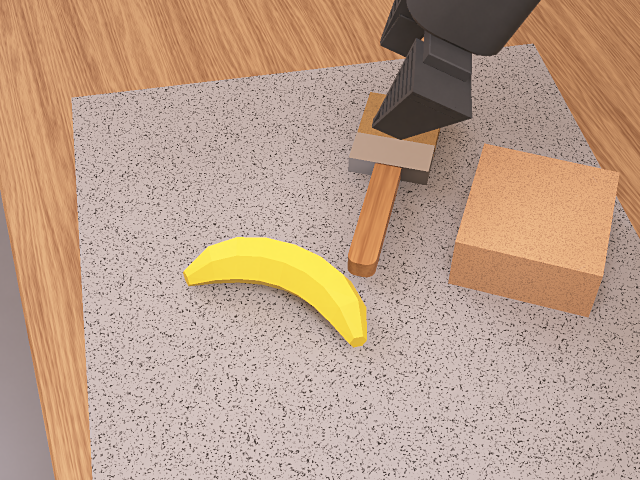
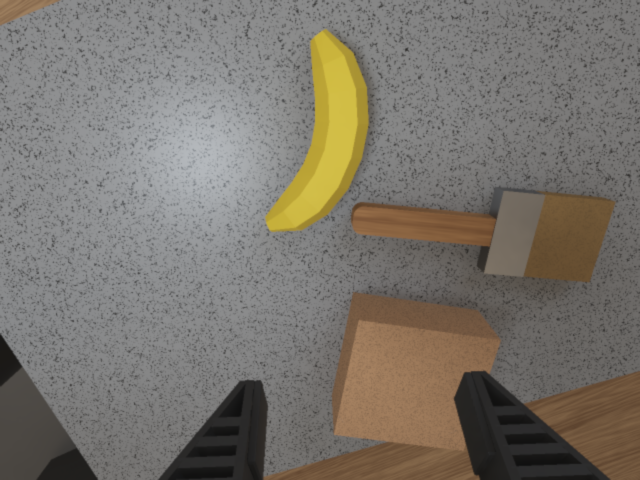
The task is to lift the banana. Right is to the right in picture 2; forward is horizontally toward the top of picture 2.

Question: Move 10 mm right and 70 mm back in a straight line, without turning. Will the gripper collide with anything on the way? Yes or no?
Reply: No
